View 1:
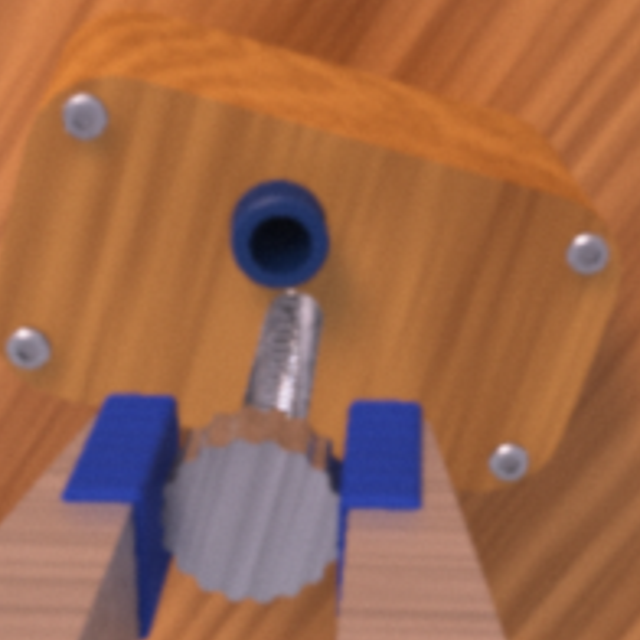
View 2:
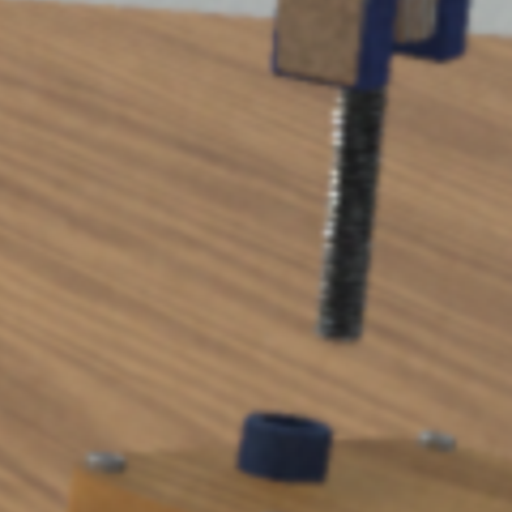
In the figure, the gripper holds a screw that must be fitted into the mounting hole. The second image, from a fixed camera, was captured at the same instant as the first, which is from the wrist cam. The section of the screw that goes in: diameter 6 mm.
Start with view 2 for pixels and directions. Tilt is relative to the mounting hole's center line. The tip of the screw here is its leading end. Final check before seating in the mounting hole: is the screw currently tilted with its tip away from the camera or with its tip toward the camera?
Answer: It is tilted with its tip 6° away from the camera.
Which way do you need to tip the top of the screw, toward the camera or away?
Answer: away
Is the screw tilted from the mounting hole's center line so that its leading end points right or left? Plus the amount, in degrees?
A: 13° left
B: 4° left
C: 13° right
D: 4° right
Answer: D
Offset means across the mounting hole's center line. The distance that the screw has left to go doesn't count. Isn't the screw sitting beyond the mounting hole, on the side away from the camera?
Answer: No
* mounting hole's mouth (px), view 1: (280, 244)
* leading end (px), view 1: (294, 317)
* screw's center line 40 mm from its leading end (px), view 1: (255, 504)
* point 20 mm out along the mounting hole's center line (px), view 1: (287, 315)
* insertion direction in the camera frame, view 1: [-0.11, -0.40, 0.91]
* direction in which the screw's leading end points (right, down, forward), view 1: [0.00, -0.38, 0.92]
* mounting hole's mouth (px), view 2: (289, 421)
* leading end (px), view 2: (338, 336)
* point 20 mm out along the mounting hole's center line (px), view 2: (317, 256)
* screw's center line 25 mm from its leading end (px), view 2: (359, 129)
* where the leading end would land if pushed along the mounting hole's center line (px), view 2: (323, 428)
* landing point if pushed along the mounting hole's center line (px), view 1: (290, 278)
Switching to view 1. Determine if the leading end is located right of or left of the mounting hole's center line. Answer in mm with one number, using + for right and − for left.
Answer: 1
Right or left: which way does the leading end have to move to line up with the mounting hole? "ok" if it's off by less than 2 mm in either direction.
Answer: ok
